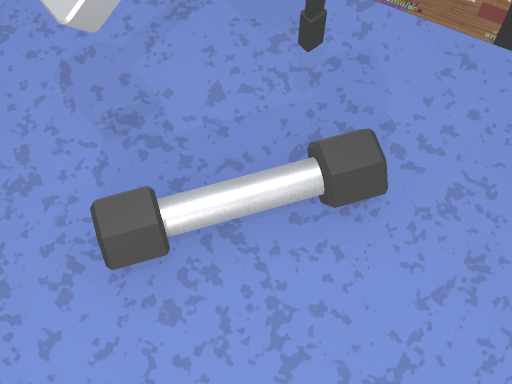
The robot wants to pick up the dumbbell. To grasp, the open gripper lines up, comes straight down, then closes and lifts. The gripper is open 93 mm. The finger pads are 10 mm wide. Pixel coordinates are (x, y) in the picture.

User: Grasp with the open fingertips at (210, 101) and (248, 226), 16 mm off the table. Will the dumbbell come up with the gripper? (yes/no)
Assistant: yes
